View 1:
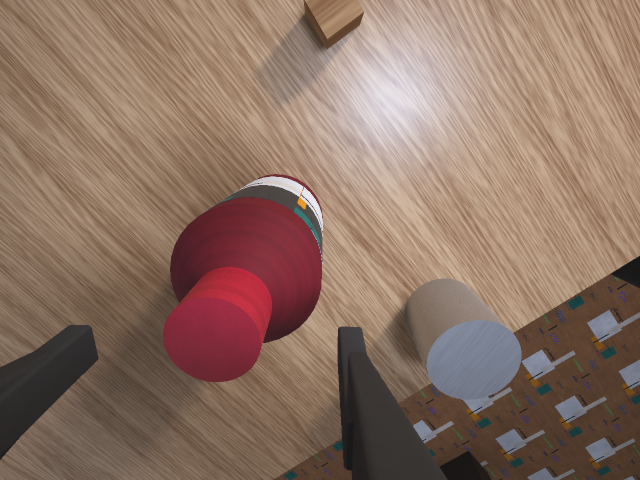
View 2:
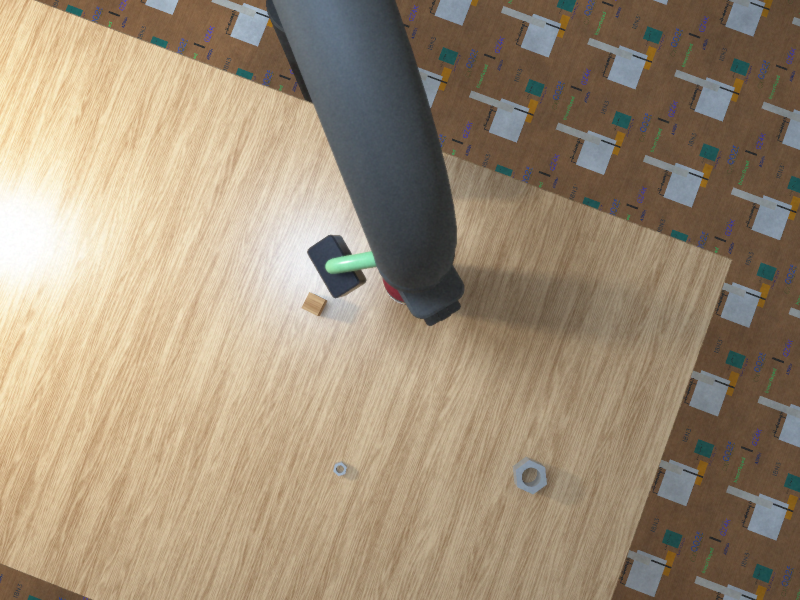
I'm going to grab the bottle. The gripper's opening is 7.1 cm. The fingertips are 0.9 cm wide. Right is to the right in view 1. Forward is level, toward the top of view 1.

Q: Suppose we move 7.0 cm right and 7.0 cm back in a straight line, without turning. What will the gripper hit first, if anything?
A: Nothing
